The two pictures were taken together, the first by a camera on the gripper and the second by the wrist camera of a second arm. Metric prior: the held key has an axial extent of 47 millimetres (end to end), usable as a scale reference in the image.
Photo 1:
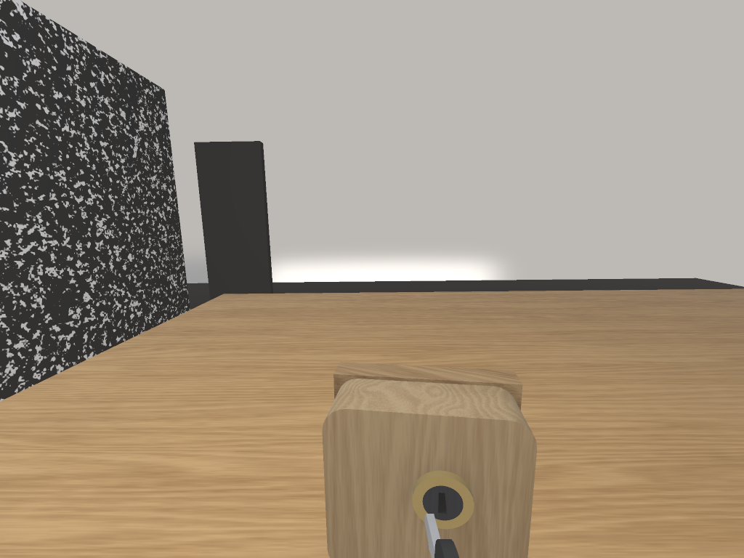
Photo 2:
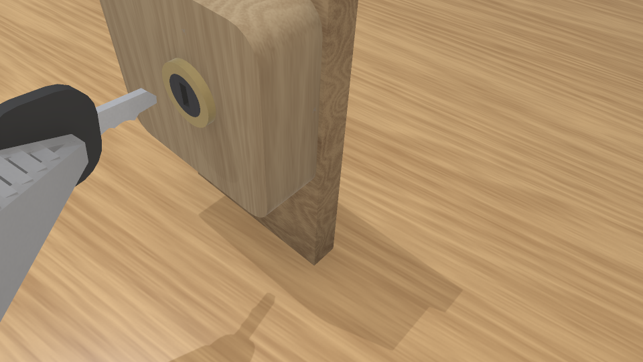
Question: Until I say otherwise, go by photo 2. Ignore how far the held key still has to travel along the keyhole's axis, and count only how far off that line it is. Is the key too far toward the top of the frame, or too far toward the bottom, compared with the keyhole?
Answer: Too far toward the top
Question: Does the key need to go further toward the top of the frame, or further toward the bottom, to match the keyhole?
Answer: Further toward the bottom
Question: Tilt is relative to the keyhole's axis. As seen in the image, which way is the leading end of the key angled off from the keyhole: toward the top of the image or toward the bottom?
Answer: bottom
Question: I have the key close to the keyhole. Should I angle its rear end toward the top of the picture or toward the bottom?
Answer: Bottom
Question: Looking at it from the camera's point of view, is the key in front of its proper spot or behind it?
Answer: behind
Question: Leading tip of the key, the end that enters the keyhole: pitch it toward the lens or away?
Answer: Toward the lens
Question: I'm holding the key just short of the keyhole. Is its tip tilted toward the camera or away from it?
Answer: Away from the camera.
